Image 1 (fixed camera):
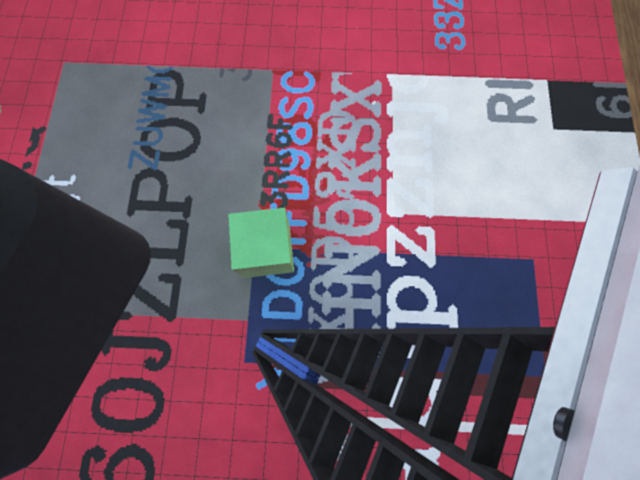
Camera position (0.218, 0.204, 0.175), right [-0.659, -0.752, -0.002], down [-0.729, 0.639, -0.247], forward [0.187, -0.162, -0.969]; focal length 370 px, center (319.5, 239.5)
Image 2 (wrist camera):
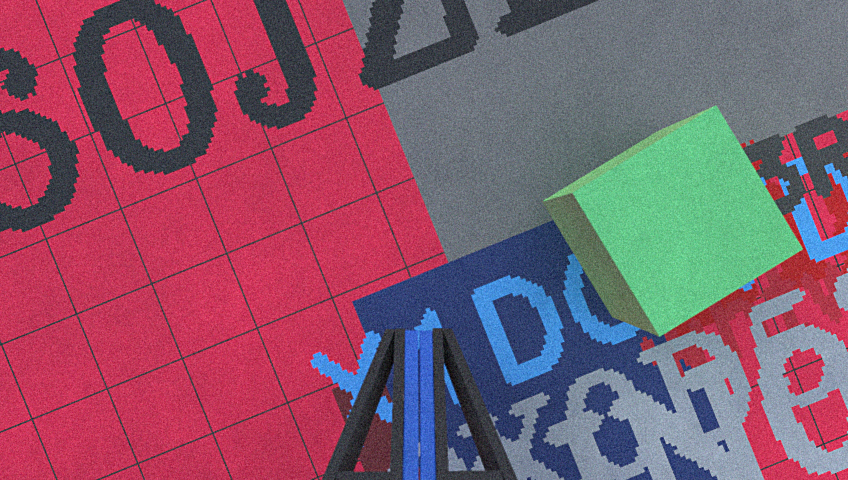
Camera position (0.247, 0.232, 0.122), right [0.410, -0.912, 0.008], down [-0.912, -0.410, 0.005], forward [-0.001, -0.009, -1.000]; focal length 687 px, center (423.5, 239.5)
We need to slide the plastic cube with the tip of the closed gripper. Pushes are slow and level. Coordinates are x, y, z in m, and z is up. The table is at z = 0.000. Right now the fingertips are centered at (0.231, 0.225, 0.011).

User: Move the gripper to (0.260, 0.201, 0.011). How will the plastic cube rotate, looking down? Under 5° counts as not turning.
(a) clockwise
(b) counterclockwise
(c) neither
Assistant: c

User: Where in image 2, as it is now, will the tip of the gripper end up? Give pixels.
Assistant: (626, 240)
